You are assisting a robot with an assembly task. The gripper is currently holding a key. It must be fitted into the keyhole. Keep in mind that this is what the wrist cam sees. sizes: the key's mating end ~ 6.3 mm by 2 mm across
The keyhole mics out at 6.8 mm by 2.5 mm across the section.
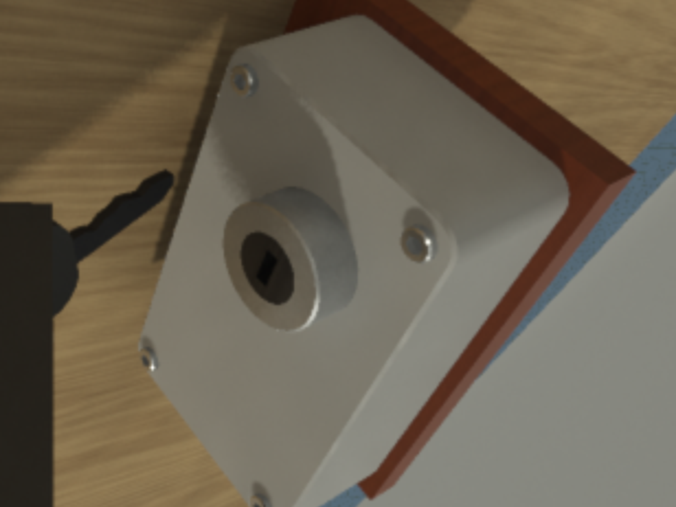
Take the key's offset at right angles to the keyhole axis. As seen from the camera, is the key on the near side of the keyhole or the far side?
far
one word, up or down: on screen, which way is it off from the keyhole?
up
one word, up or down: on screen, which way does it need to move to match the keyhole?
down
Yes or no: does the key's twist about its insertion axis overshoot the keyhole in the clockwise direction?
No
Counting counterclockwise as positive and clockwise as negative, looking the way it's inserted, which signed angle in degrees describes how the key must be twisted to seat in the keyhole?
-9°
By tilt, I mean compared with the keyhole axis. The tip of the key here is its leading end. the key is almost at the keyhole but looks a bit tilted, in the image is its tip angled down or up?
its tip is angled up.
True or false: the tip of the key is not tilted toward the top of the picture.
False
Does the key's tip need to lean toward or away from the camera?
It needs to lean away from the camera.
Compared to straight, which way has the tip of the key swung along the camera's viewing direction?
Toward the camera
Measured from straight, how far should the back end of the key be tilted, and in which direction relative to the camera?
6°, toward the camera
